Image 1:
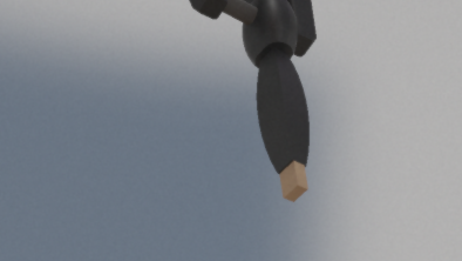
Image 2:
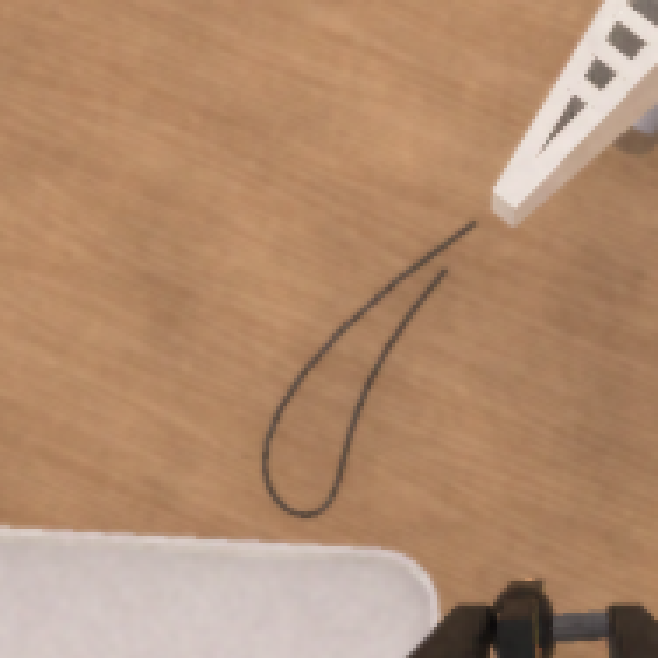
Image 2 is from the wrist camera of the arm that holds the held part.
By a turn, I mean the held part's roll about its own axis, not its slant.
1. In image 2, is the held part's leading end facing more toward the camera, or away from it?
away
